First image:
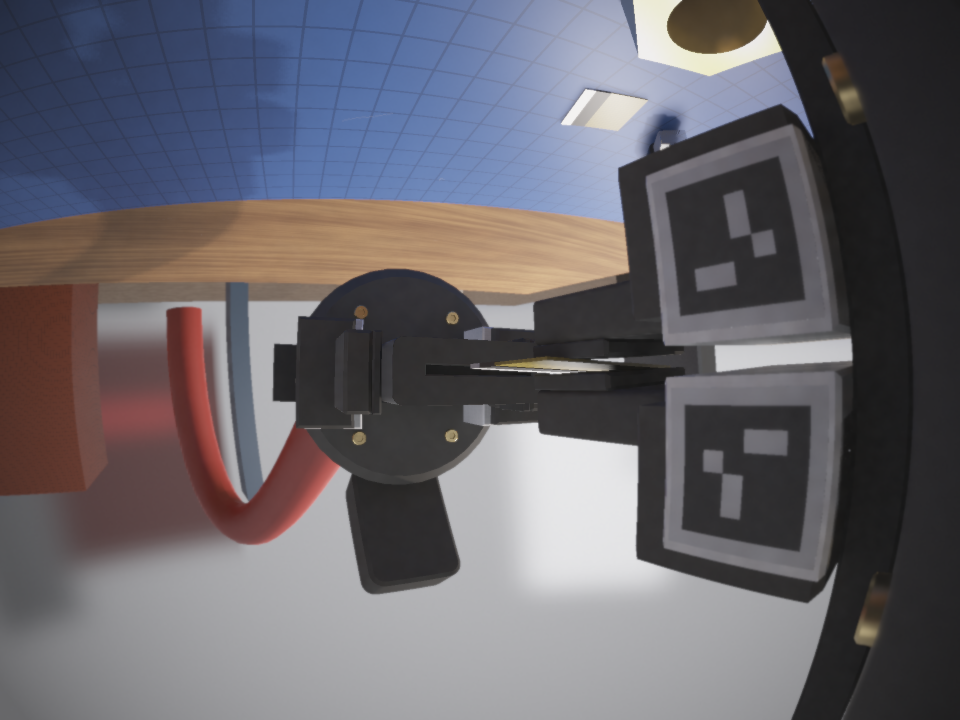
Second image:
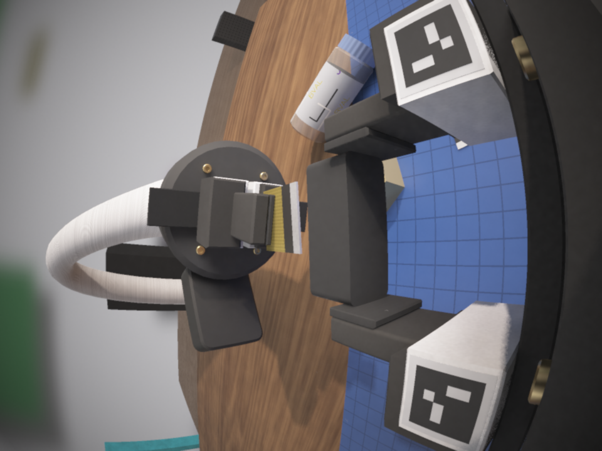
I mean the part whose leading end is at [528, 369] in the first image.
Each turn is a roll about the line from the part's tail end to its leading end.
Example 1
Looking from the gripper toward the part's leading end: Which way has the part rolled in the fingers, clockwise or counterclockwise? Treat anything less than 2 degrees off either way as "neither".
Clockwise

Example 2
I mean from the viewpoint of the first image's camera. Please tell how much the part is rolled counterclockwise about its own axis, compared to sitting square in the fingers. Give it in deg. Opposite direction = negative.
-5

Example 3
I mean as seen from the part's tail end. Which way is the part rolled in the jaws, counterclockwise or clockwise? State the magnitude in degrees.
Clockwise, 5 degrees

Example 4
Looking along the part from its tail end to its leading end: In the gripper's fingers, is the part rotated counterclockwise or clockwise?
Clockwise
